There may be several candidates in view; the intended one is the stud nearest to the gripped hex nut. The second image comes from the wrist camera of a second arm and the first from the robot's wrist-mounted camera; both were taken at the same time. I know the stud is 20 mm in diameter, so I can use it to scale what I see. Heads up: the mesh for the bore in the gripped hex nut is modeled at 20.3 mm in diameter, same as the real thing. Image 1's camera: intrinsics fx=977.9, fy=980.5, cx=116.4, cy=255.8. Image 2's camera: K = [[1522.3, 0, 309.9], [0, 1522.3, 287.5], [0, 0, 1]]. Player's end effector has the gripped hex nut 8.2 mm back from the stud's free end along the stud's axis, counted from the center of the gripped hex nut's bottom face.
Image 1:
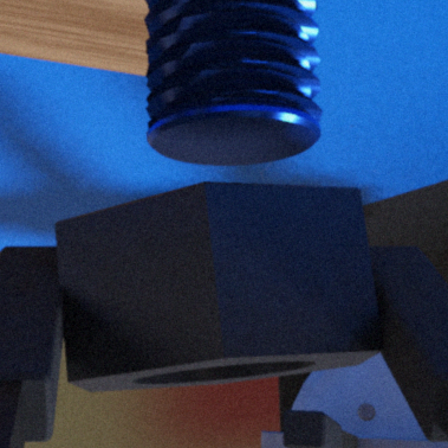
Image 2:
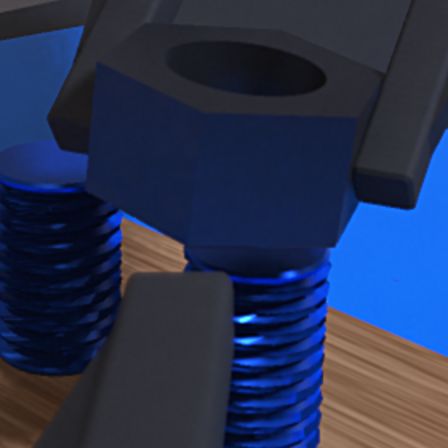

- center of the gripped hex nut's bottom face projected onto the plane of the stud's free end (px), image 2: (226, 252)
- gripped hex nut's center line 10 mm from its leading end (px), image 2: (238, 120)
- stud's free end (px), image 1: (233, 143)
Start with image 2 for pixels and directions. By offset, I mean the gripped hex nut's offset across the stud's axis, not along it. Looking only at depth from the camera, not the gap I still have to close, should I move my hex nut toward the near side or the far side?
Toward the far side.
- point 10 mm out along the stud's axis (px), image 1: (235, 231)
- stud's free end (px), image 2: (258, 244)
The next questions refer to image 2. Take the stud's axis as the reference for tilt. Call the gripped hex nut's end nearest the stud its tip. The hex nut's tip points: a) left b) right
a
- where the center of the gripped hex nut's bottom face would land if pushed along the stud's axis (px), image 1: (204, 154)
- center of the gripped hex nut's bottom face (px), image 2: (228, 194)
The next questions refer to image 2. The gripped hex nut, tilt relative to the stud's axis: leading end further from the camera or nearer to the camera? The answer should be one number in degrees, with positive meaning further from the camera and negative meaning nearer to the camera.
1
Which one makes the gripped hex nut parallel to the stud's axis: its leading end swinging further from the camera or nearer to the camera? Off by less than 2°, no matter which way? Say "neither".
neither
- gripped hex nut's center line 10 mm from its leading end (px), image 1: (215, 310)
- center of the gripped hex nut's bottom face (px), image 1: (206, 223)
